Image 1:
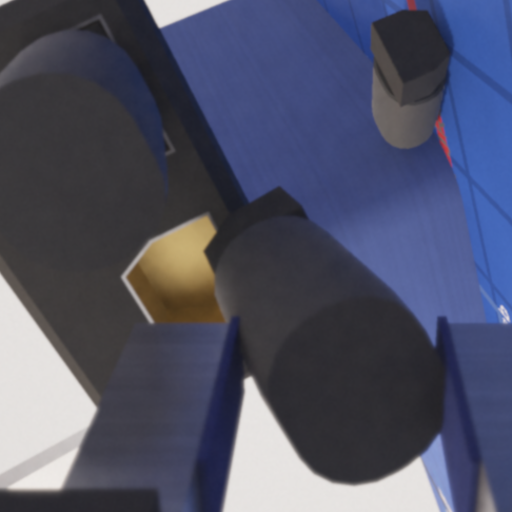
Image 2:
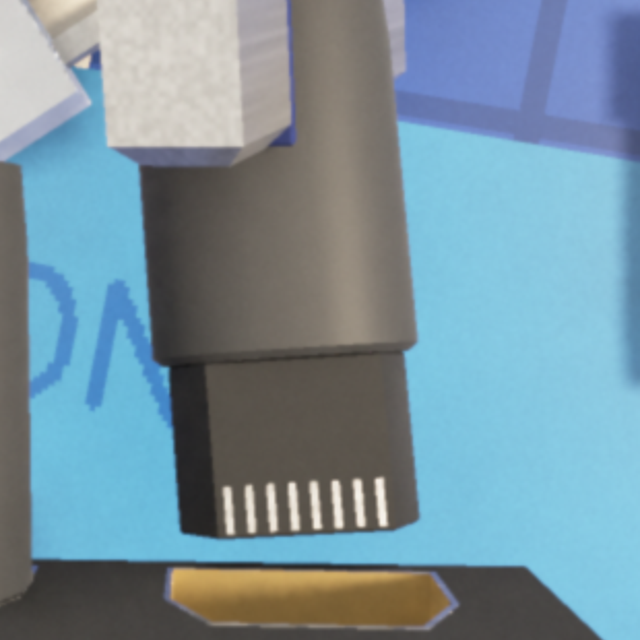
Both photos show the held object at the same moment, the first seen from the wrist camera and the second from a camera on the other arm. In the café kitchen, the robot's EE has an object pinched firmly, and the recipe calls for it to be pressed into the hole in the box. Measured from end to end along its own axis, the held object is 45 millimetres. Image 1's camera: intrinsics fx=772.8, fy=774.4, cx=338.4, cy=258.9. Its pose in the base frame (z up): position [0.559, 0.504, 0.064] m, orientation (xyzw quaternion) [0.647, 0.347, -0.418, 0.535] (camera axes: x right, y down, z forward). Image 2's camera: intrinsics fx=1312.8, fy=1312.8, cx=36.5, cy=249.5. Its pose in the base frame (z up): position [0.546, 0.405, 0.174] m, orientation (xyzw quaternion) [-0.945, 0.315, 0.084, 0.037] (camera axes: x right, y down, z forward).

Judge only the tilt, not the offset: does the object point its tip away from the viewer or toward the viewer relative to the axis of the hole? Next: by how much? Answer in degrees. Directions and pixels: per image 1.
Away, 5 deg

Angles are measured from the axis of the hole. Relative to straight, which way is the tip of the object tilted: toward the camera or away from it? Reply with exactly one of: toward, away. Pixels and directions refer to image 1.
away

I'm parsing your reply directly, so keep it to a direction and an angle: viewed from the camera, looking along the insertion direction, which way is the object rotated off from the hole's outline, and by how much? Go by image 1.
counterclockwise 2°

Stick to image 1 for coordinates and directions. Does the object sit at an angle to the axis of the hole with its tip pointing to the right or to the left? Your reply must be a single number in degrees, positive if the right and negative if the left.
-5

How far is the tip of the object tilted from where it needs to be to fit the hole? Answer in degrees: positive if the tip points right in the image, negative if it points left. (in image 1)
-5°

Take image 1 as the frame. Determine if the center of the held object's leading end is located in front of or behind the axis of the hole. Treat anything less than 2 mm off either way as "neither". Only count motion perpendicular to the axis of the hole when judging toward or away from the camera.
In front

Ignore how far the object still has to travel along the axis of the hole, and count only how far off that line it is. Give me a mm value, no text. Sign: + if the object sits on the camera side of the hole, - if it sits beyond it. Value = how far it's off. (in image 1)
3
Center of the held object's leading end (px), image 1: (266, 262)
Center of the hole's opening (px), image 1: (192, 290)
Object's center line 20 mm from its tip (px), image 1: (299, 307)
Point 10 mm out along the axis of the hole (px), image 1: (196, 319)
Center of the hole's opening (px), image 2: (307, 596)
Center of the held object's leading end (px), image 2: (297, 526)
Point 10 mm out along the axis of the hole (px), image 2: (305, 457)
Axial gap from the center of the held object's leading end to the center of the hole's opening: 3 mm
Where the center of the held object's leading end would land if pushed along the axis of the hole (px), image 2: (298, 558)
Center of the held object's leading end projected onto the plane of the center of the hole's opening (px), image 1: (263, 256)

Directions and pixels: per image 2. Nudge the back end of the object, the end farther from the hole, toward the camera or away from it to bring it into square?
Toward the camera
